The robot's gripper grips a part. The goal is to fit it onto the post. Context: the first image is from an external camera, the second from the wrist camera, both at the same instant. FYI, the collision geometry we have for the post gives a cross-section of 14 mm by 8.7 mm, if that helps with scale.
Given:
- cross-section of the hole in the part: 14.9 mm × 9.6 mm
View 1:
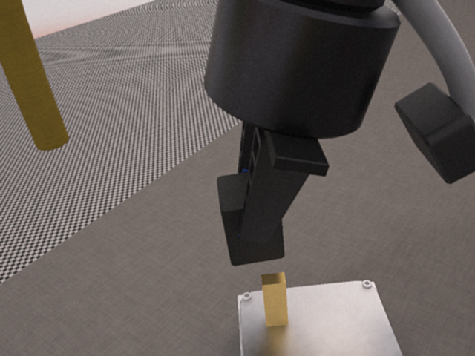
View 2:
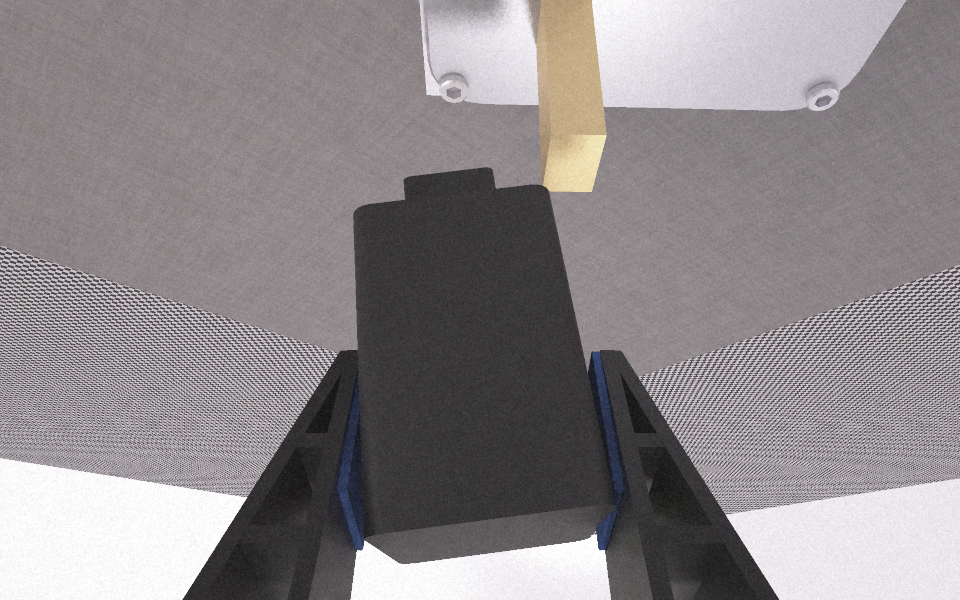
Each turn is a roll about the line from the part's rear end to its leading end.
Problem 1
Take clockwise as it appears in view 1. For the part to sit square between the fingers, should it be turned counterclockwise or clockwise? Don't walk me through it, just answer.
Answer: clockwise
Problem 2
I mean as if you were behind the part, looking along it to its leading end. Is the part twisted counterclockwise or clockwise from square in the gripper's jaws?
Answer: counterclockwise
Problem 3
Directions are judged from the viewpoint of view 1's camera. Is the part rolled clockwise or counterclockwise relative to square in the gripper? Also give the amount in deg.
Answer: 2° counterclockwise
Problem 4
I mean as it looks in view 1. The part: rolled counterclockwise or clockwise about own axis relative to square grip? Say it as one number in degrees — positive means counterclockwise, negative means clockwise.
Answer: 2
